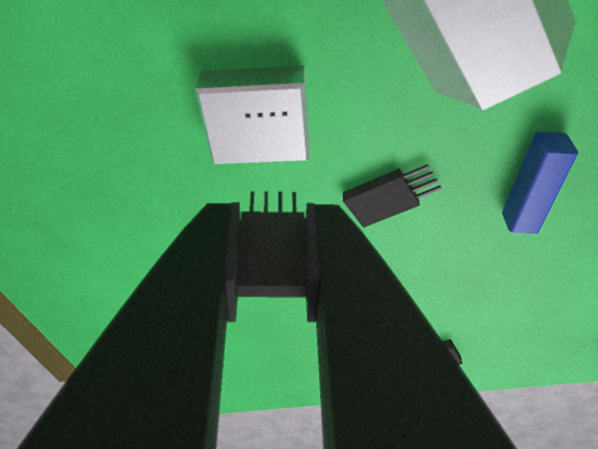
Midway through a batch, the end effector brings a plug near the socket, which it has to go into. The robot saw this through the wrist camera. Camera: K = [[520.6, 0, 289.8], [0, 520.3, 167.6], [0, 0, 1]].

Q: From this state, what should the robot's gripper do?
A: Swing the plug's back end 2.8° left, pivoting on its tip. Roll it 6.5° counterclockwise, as seen from its back end. Move the plug 4.0 mm left and 6.3 mm toward the camera. Then push it straight in.
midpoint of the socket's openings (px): (266, 114)
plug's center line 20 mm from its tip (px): (272, 253)
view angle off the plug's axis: 42.5°
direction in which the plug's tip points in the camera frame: [-0.02, -0.64, 0.77]
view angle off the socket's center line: 34.5°
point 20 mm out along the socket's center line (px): (260, 159)
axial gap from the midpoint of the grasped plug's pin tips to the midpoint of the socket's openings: 25.0 mm
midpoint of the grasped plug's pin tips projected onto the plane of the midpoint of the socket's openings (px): (278, 134)
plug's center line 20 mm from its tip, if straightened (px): (268, 253)
